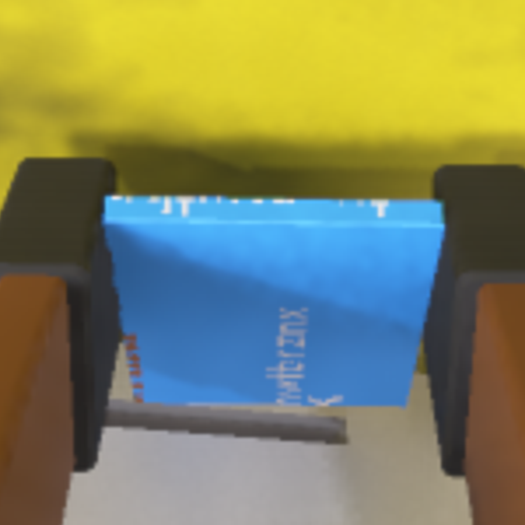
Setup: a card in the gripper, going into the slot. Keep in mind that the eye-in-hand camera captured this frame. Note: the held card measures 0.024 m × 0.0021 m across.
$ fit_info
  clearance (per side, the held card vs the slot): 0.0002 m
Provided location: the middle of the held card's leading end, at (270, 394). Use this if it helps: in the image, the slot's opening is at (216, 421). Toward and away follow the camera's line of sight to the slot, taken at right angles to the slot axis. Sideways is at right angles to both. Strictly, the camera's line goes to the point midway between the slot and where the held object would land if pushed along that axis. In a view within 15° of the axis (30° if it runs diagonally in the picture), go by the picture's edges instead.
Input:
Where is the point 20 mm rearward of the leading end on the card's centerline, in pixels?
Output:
(272, 289)

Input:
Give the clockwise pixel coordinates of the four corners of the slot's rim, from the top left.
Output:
(82, 396), (346, 418), (347, 445), (79, 424)

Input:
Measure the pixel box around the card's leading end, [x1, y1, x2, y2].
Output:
[134, 380, 406, 407]

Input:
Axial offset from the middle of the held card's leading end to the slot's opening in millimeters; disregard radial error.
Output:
4 mm

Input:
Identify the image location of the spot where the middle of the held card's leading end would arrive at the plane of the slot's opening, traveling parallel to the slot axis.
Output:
(260, 413)

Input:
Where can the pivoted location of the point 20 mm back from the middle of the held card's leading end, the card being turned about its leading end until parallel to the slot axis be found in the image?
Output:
(329, 290)

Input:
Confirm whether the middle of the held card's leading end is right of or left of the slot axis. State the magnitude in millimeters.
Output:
3 mm right

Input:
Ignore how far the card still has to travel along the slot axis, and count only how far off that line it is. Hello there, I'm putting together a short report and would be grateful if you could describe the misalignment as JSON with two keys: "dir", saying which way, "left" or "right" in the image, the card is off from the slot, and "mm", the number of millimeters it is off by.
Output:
{"dir": "right", "mm": 3}

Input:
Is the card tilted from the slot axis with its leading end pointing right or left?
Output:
right

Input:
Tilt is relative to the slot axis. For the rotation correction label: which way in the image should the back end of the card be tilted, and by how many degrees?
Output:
Right, 11°

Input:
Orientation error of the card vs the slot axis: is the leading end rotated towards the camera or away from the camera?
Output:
away

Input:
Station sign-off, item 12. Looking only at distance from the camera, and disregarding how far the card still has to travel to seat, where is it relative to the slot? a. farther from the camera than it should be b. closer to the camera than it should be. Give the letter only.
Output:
a
